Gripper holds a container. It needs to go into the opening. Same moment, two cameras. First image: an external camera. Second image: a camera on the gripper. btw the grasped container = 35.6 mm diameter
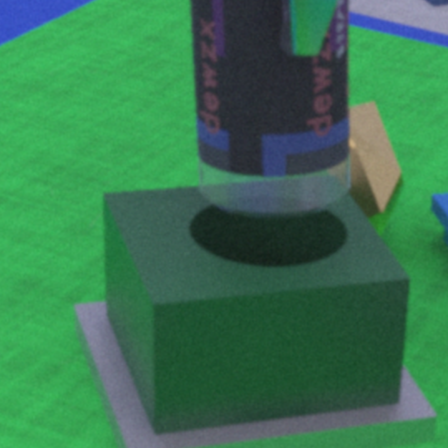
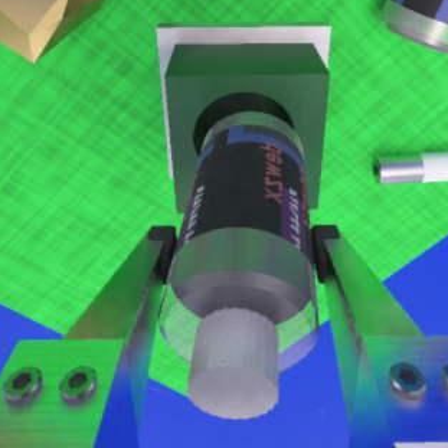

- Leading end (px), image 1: (275, 193)
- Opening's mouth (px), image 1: (269, 230)
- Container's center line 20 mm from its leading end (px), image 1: (272, 111)
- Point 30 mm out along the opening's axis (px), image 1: (272, 113)
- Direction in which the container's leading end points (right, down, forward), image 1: [-0.01, 0.88, 0.48]
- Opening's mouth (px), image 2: (244, 138)
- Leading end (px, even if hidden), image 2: (252, 152)
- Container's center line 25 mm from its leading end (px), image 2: (248, 199)
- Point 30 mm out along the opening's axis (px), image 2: (247, 187)
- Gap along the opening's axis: 10.8 mm
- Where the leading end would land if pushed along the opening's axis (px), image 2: (251, 137)
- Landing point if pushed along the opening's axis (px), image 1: (273, 234)

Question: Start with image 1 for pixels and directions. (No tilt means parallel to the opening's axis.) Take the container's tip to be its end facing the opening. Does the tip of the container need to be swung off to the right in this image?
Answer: No.

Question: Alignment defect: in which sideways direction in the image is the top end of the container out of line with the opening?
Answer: Left

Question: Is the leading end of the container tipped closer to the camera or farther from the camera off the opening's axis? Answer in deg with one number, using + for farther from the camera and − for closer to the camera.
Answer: -5

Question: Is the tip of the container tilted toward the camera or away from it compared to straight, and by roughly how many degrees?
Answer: Toward the camera, 5°

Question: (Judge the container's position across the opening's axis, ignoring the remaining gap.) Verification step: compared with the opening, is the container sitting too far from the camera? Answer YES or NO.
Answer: NO

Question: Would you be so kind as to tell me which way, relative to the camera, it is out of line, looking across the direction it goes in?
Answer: Toward the camera

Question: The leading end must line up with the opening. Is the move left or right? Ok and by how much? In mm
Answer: 1.2 mm left

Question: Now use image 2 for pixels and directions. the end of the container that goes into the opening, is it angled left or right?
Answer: right
